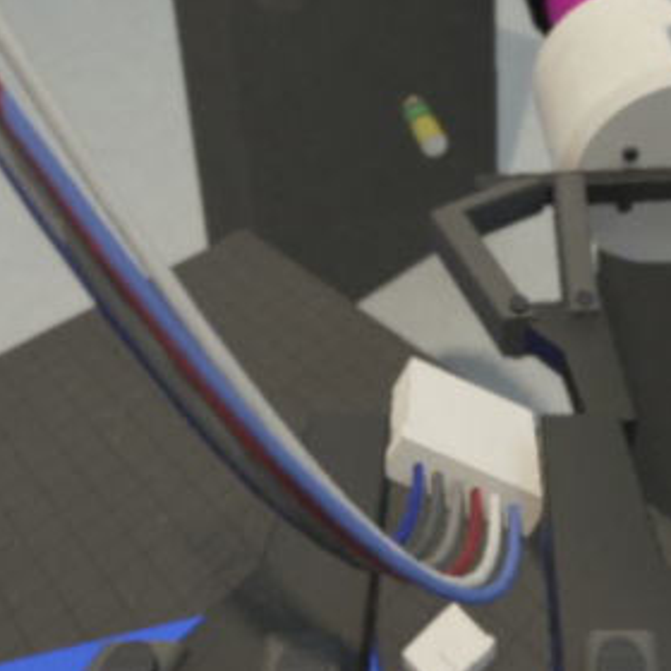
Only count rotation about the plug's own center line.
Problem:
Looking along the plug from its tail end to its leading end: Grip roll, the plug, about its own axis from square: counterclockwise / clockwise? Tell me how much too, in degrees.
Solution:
Clockwise, 28 degrees
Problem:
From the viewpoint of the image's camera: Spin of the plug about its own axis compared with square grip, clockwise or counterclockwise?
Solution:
Clockwise
